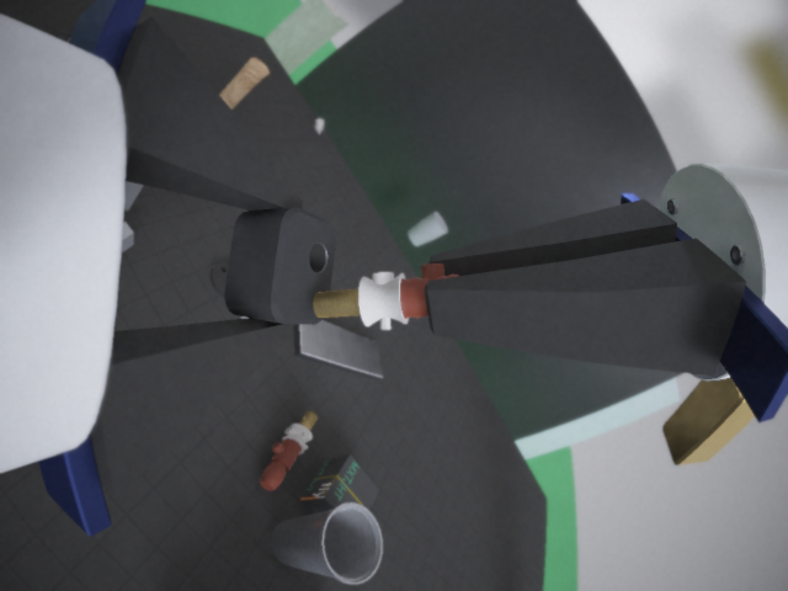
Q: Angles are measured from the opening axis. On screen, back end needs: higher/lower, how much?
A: Lower, 9°

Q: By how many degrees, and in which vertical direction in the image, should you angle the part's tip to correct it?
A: 9° up

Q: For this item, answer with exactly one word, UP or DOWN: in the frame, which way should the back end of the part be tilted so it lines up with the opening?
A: DOWN

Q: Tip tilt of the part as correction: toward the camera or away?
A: As correction, the tip should be tilted 12° away from the camera.

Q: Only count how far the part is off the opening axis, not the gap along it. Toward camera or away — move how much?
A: 2.1 mm away from the camera.

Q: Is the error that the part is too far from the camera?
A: No

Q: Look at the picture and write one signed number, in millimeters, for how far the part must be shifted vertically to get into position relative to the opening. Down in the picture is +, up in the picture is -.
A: -13.6 mm

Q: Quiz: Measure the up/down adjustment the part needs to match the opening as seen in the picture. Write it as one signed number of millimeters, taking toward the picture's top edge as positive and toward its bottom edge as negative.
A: +13.6 mm

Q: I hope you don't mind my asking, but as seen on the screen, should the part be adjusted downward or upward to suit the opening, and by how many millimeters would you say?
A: Upward, 13.6 mm
